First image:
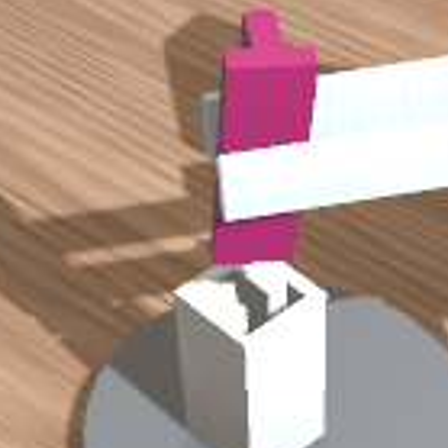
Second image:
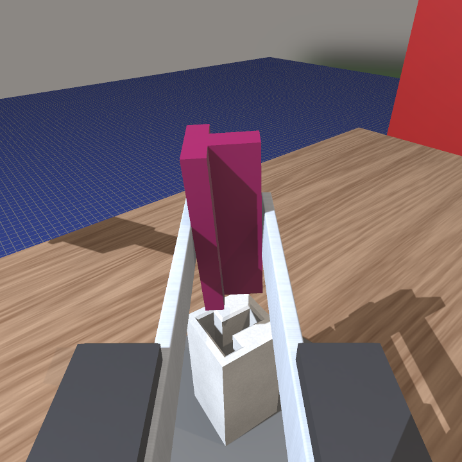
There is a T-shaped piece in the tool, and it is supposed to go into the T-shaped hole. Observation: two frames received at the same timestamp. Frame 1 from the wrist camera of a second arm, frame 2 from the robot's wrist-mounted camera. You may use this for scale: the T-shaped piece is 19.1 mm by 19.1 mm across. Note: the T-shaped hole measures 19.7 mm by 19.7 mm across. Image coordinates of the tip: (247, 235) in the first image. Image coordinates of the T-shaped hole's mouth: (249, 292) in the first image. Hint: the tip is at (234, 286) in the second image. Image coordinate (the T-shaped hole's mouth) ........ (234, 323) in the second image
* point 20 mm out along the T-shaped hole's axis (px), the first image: (247, 230)
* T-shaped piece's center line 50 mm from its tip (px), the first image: (264, 57)
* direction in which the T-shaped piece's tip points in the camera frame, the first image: [-0.05, 0.59, 0.81]
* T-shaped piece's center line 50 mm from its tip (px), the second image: (223, 156)
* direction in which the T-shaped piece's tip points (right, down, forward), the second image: [0.06, 0.77, 0.64]
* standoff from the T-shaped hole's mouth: 18.3 mm
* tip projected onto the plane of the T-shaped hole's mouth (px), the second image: (234, 323)
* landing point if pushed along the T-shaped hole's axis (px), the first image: (249, 291)

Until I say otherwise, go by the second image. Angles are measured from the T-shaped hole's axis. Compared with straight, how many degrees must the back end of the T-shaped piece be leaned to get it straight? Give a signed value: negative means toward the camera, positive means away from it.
+6°

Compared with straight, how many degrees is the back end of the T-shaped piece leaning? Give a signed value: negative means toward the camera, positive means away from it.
-6°

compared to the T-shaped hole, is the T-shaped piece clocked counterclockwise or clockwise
clockwise

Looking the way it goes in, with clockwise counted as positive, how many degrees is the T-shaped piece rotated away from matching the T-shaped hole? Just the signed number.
+33

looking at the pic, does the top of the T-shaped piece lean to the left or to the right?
left

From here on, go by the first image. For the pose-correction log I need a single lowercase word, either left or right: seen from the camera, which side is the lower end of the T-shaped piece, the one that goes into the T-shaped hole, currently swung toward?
left
